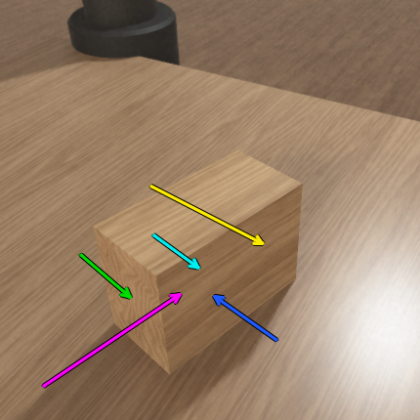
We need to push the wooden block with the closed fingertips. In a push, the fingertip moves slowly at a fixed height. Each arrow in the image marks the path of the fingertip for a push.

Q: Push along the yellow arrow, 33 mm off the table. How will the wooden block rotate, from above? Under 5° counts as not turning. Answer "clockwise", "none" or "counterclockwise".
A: clockwise
